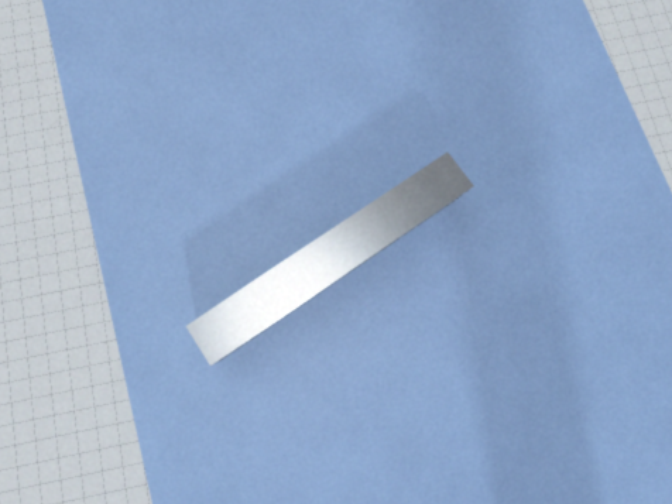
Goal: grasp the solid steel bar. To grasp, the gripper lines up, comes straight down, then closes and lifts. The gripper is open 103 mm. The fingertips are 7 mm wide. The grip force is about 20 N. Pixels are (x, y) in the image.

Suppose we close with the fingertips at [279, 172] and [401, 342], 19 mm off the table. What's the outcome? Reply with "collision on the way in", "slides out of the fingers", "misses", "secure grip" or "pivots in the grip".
secure grip
